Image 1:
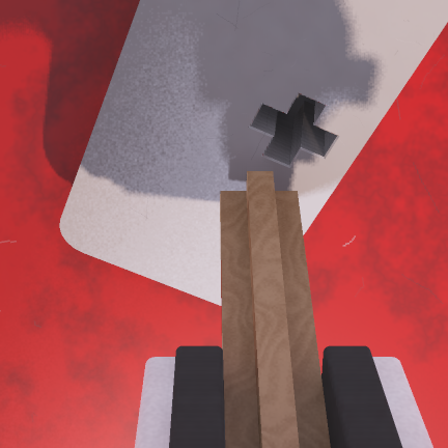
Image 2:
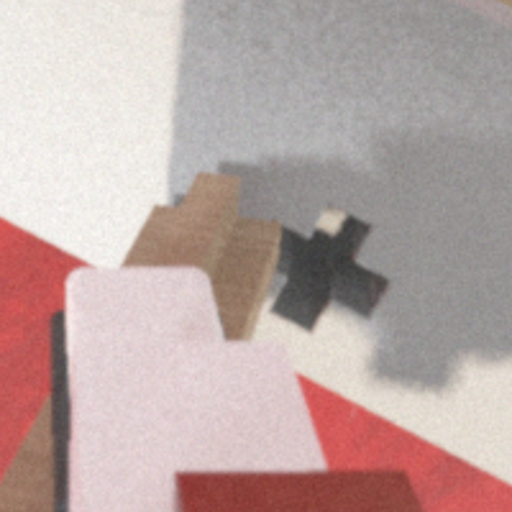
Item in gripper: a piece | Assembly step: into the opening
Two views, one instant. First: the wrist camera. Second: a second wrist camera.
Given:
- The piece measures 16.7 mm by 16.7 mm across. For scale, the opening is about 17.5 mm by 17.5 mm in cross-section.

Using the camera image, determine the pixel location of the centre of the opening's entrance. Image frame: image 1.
(293, 131)
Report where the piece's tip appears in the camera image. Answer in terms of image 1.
(258, 199)
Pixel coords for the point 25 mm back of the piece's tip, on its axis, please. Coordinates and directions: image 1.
(264, 288)
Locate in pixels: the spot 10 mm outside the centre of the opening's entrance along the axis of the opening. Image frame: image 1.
(291, 159)
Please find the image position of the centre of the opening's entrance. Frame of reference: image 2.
(319, 270)
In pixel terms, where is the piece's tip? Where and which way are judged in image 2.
(215, 231)
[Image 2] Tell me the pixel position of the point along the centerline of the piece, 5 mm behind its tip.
(207, 249)
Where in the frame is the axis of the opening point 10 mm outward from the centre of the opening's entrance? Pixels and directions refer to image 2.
(315, 298)
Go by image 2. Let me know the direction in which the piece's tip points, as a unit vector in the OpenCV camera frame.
[0.33, -0.37, 0.87]
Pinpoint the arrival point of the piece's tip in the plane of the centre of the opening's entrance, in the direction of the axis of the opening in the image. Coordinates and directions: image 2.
(222, 213)
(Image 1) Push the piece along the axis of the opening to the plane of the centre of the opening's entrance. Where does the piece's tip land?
(261, 179)
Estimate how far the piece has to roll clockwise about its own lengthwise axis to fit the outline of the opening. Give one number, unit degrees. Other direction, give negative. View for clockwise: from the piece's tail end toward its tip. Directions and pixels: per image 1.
21.5
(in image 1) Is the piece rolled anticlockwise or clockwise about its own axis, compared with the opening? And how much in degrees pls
21.5 degrees anticlockwise
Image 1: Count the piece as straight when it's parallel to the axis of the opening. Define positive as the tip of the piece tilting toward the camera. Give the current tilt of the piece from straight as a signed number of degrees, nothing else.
3.4
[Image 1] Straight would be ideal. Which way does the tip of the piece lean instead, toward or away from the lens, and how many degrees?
Toward the lens, 3.4°
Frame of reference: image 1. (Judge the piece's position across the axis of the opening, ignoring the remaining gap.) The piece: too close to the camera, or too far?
Too far
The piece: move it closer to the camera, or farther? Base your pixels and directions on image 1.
Closer
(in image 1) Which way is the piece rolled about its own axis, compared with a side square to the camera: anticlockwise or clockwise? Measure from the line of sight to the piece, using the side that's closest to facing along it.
clockwise
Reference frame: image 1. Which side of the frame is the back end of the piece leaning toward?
Right
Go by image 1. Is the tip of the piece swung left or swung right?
It's swung left.
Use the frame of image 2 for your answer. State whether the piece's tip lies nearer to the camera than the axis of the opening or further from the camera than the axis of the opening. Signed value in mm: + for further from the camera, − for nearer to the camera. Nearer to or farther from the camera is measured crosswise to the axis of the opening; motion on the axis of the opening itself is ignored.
-4.4
